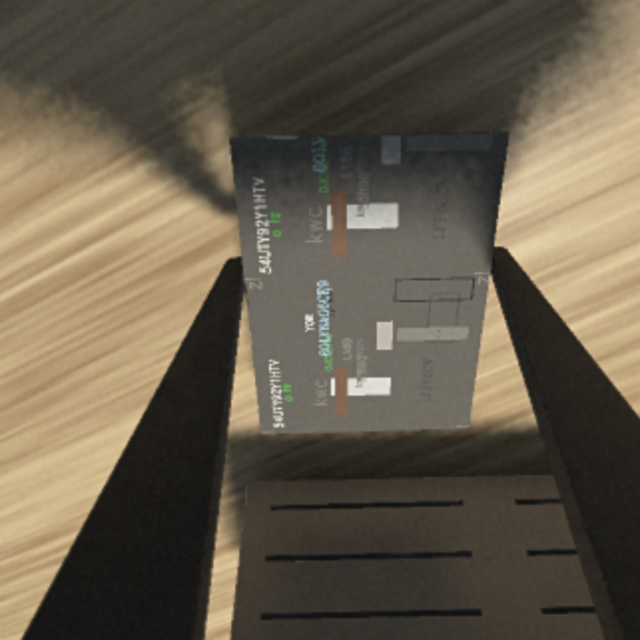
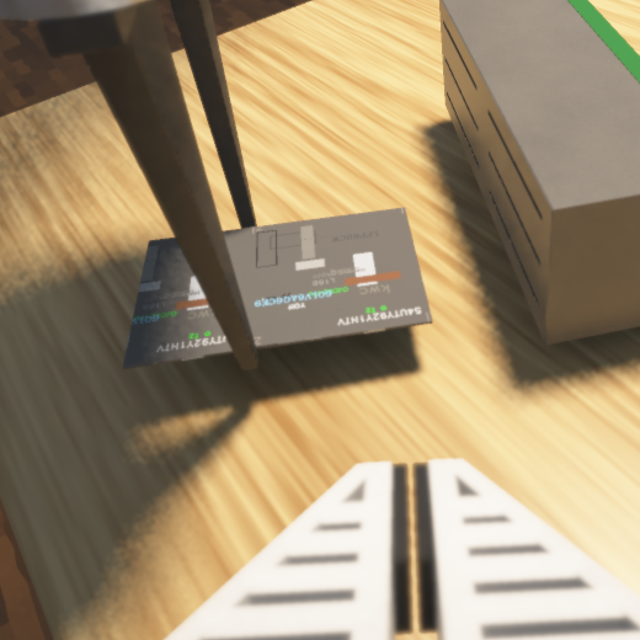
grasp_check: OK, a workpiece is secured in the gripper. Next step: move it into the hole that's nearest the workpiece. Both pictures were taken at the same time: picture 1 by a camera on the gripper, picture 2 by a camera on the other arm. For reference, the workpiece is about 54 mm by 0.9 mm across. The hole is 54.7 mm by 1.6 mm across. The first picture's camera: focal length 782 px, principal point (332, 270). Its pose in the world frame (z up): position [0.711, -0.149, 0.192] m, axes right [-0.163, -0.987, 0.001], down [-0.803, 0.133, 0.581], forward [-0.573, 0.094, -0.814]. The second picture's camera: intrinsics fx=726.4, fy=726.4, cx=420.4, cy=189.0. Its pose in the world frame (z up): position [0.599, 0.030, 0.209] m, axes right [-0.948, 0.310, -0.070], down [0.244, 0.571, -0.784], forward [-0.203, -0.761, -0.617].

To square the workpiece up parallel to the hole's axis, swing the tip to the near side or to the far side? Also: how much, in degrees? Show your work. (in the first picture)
Tip at (364, 430)
50 mm back along its center line: (367, 280)
If it were straight, that would be at (362, 275)
The difference has a component of 5.1 px to the near side
At about 2.65 px/mm, that's 5.1 / 2.65 = 1.9 mm
Its rear end leans asin(1.9 / 50) = 2° that way, so its tip points to the far side
Final answer: Near side, 2°
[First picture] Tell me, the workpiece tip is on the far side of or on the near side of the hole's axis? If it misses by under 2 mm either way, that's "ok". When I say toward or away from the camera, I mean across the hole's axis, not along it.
ok
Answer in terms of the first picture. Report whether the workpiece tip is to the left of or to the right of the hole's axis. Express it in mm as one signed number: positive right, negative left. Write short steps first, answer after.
Tip at (364, 430), hole at (366, 505)
Gap along the axis ≈ 30.6 mm
Pushed straight in, it lands at (366, 505)
Its miss has a component of 0.0 px right
Scale that way ≈ 3.54 px/mm
Offset = 0.0 / 3.54 = 0.0 mm
Final answer: 0.0
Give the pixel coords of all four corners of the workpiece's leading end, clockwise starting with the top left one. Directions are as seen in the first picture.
(266, 431), (462, 426), (463, 429), (266, 434)
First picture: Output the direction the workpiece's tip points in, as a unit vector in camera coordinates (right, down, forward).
[0.01, 0.79, 0.61]
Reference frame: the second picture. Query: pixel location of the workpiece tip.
(417, 259)
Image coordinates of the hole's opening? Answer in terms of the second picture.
(511, 242)
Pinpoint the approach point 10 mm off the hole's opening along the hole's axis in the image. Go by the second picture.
(481, 248)
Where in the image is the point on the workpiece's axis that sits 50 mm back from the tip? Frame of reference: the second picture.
(257, 282)
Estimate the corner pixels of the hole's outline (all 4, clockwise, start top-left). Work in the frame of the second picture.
(489, 190), (537, 300), (537, 304), (490, 194)
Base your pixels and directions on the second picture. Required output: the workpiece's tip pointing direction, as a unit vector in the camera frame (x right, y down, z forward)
[0.99, -0.13, 0.11]
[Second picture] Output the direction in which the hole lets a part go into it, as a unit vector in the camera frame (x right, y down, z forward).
[0.98, -0.17, 0.10]
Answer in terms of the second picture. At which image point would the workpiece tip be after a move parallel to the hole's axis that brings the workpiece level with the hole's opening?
(511, 242)
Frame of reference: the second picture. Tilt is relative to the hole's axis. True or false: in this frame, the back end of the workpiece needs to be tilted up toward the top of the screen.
False
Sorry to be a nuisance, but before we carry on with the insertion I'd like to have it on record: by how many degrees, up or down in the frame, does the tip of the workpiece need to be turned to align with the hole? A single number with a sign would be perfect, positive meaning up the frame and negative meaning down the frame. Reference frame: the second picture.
+2°
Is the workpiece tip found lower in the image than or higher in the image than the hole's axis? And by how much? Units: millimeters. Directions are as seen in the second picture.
0.0 mm
